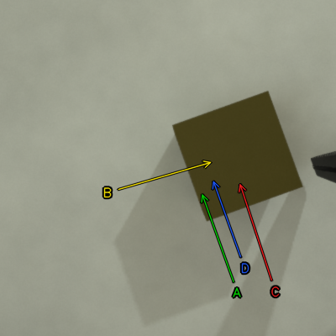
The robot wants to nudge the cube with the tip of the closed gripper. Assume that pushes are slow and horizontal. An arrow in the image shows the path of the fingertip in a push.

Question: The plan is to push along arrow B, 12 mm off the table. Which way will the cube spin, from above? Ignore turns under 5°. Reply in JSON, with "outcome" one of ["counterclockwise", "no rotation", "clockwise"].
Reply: {"outcome": "no rotation"}
